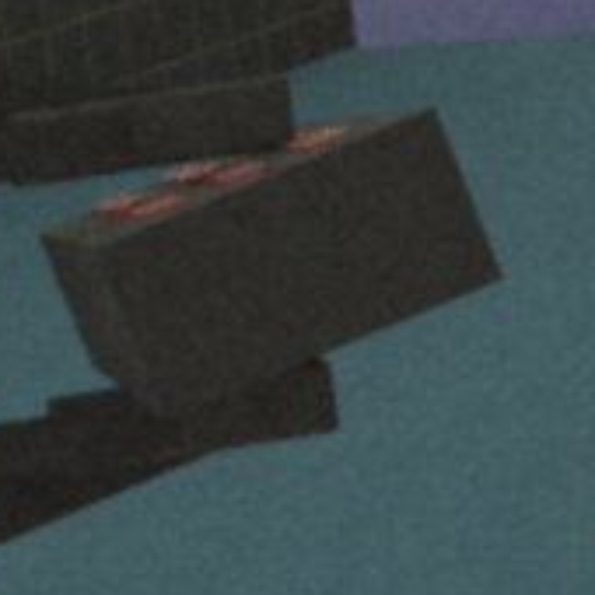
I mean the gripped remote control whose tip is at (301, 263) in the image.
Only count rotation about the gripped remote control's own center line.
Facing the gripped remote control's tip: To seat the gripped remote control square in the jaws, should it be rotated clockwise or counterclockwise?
clockwise
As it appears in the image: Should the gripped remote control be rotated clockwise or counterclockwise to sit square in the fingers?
clockwise
